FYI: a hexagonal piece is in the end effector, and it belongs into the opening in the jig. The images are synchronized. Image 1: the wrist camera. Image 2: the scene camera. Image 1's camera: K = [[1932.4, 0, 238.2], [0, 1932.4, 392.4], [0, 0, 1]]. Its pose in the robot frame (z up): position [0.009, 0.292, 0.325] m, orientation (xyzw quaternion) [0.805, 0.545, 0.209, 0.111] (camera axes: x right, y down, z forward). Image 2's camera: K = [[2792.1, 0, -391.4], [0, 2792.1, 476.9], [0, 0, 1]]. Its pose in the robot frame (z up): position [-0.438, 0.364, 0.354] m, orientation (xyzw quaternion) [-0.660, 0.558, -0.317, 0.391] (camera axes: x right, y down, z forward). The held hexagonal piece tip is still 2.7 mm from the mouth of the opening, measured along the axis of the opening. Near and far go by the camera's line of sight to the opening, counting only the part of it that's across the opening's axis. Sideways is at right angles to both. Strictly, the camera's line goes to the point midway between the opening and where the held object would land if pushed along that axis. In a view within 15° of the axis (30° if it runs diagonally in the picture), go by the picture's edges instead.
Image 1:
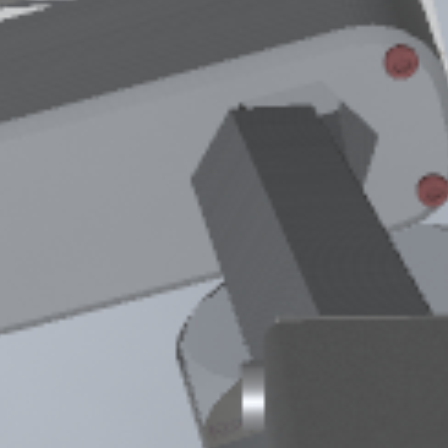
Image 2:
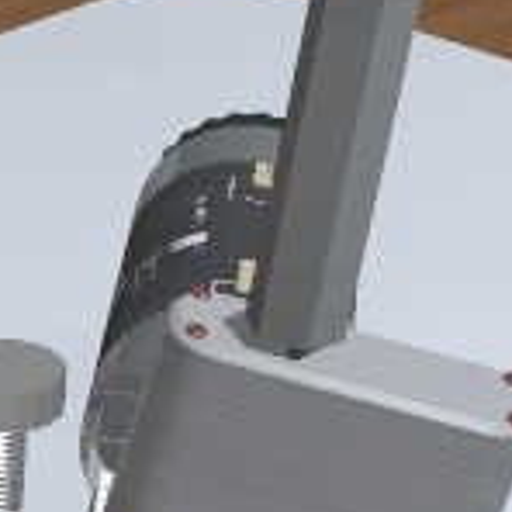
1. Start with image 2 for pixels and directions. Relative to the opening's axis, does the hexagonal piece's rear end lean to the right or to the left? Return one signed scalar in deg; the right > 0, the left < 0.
-7
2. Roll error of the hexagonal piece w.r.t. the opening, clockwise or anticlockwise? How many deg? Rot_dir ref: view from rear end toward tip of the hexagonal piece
Clockwise, 15°
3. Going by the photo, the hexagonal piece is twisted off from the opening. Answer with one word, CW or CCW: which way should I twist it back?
CCW
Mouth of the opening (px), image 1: (299, 157)
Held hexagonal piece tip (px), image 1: (271, 174)
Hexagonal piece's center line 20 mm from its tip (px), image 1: (296, 229)
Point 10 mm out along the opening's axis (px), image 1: (302, 185)
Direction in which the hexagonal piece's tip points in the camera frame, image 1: [-0.14, -0.43, 0.89]
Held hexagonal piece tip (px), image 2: (294, 327)
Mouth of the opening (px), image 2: (271, 334)
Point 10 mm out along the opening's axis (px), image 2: (286, 292)
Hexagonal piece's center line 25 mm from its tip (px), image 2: (317, 219)
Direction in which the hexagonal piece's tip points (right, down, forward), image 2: [-0.07, 0.86, 0.51]
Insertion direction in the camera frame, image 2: [-0.18, 0.83, 0.53]
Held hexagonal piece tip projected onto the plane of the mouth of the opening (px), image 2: (290, 338)
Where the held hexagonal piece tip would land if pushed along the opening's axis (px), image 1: (270, 167)
